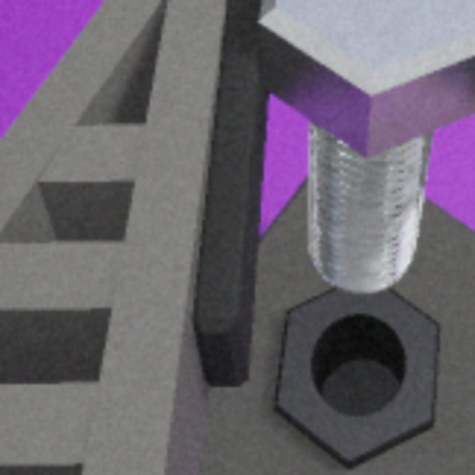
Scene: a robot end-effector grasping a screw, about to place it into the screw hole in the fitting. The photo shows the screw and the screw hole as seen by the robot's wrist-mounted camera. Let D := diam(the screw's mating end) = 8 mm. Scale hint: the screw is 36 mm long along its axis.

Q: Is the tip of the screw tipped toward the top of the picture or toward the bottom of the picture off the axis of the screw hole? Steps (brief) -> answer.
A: Tip at (361, 244)
30 mm back along its center line: (380, 27)
If it were straight, that would be at (352, 77)
The difference has a component of 51.1 px toward the top of the picture
At about 16.47 px/mm, that's 51.1 / 16.47 = 3.1 mm
Its rear end leans asin(3.1 / 30) = 6° that way, so its tip points toward the bottom of the picture
Answer: Down

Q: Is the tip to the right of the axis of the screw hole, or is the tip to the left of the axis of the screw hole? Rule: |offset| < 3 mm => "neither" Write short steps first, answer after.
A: Tip at (361, 244), screw hole at (358, 364)
Gap along the axis ≈ 39.4 mm
Pushed straight in, it lands at (368, 365)
Its miss has a component of 10.0 px to the right
Scale that way ≈ 9.97 px/mm
Offset = 10.0 / 9.97 = 1.0 mm
Answer: neither

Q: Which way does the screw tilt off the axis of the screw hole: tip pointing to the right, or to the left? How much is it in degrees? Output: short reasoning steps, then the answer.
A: Tip at (361, 244)
30 mm back along its center line: (380, 27)
If it were straight, that would be at (352, 77)
The difference has a component of 26.5 px to the right
At about 17.84 px/mm, that's 26.5 / 17.84 = 1.5 mm
Its rear end leans asin(1.5 / 30) = 3° that way, so its tip points to the left
Answer: Left, 3°
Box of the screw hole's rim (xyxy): [310, 314, 406, 416]
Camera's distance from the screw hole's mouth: 13.7 cm
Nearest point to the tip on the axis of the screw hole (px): (348, 243)
